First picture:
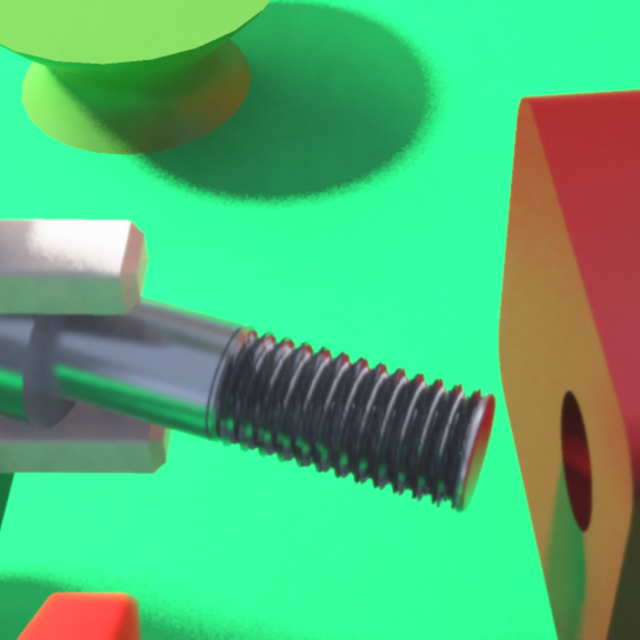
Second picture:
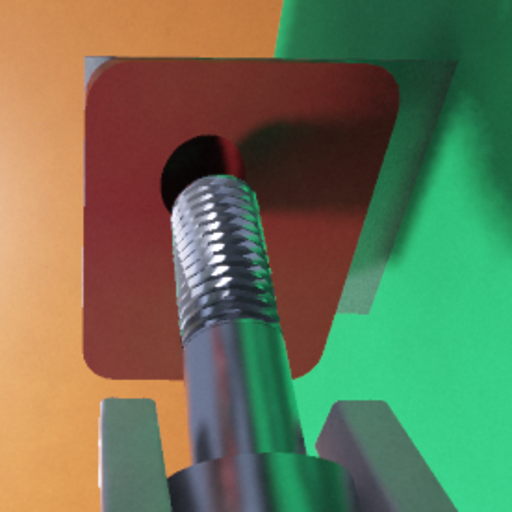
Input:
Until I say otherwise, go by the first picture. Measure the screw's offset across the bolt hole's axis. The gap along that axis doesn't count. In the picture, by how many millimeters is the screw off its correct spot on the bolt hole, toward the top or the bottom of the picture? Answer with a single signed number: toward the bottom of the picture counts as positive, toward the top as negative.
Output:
-2.0 mm
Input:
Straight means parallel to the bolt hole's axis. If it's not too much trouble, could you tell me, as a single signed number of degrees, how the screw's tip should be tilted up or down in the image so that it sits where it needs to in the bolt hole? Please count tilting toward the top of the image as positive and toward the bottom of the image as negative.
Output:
+20.8°
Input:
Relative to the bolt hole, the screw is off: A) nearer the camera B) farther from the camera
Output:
B
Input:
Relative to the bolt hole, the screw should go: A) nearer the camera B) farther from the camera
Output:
A
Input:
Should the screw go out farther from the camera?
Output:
No
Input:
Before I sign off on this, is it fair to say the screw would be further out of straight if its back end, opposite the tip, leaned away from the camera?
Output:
Yes
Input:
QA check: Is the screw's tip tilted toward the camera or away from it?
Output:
The tip is tilted 13.8° toward the camera.
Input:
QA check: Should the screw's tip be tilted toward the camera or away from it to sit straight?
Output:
The tip should be tilted 13.8° away from the camera.
